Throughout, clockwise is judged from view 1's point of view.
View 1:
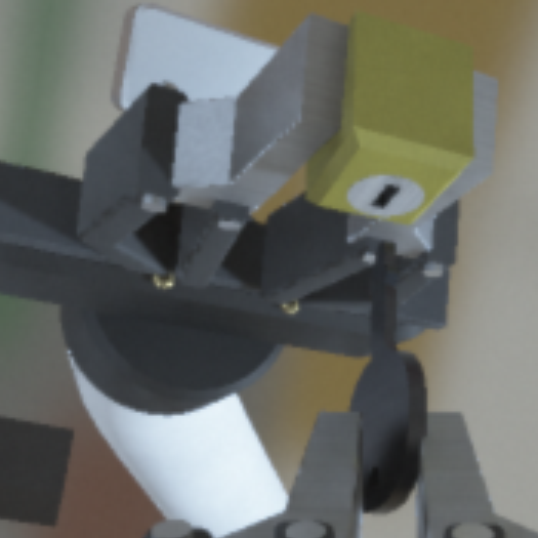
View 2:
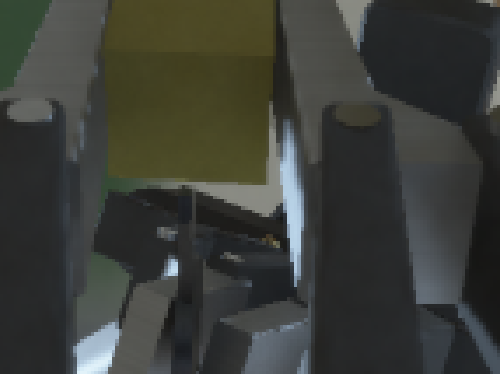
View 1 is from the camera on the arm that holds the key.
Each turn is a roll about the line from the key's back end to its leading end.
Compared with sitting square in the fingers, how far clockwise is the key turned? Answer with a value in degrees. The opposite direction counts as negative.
24
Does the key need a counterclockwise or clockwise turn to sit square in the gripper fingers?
counterclockwise
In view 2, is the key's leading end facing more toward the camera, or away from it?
toward
